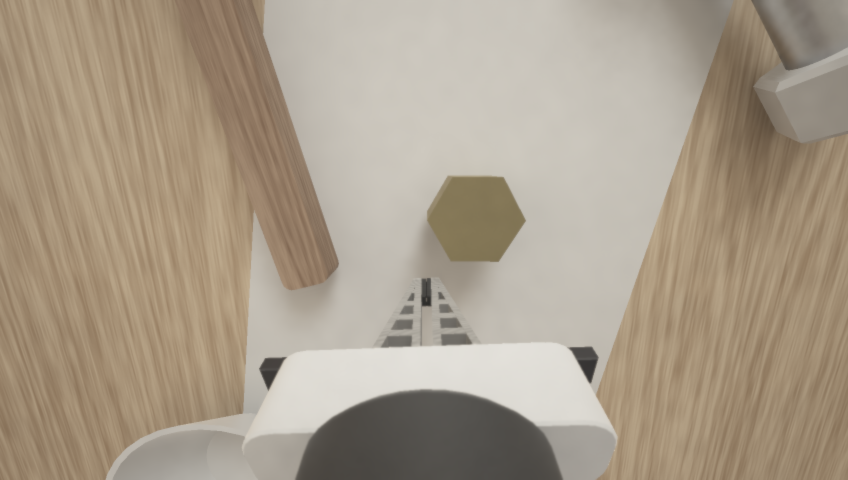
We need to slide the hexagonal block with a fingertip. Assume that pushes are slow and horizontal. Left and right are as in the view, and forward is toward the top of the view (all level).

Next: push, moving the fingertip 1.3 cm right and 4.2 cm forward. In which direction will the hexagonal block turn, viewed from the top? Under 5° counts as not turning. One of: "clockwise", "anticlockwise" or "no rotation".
clockwise
